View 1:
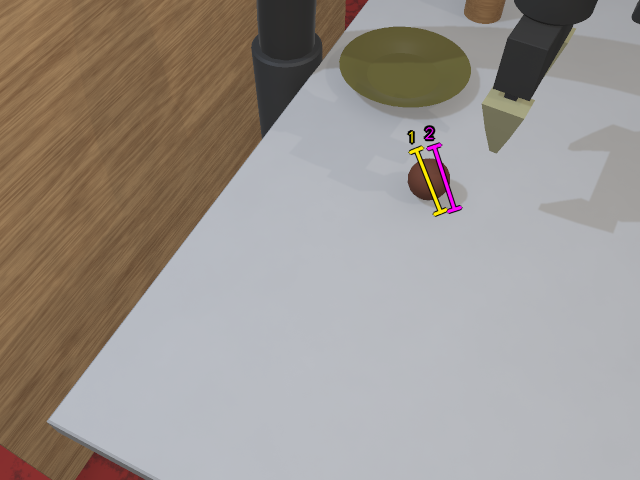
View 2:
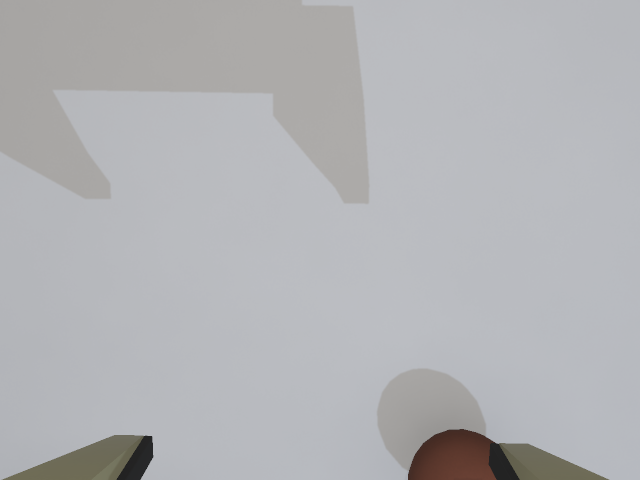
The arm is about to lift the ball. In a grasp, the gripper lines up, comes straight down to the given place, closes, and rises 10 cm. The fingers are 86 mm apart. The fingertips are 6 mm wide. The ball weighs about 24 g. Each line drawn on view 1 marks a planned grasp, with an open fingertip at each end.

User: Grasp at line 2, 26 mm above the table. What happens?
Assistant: It slips out of the fingers as they lift.

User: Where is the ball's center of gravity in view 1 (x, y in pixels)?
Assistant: (428, 179)
